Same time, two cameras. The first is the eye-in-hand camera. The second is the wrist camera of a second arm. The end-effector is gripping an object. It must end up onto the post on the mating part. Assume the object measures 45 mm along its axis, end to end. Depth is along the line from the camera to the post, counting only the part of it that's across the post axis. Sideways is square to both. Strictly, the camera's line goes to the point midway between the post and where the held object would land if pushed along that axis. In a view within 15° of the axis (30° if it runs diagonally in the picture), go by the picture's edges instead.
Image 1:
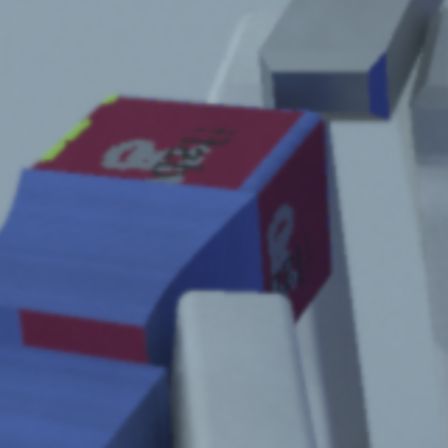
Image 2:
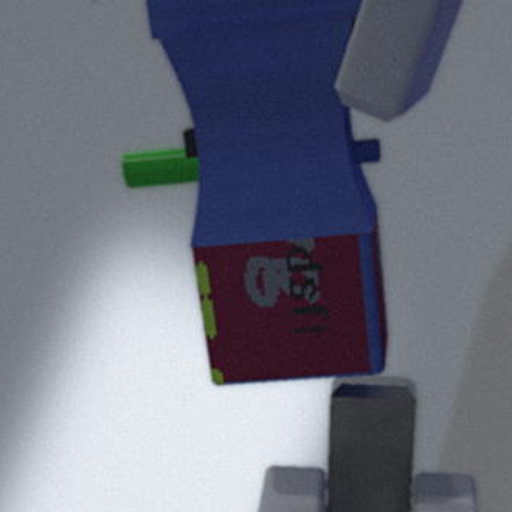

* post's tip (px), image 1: [320, 91]
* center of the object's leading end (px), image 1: [218, 185]
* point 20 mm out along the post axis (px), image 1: [260, 202]
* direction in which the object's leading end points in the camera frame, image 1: [0.47, -0.39, 0.79]
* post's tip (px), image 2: [374, 380]
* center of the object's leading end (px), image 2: [304, 359]
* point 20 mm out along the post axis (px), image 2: [382, 196]
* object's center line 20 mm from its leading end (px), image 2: [281, 164]
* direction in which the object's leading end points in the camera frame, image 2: [0.10, 0.94, 0.33]
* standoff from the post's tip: 4 mm
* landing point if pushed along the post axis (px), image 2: [303, 394]
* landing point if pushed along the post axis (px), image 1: [230, 165]
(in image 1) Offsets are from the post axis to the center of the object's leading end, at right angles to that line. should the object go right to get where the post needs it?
yes
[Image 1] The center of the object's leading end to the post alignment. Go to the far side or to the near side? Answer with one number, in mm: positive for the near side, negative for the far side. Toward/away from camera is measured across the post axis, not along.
+9
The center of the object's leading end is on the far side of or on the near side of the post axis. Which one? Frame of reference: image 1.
far side
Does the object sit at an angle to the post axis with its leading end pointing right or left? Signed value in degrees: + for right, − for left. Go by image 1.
+6
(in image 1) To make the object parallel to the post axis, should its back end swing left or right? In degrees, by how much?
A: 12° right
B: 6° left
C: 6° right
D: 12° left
C
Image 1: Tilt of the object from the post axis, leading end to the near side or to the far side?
near side
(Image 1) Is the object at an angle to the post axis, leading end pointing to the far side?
no
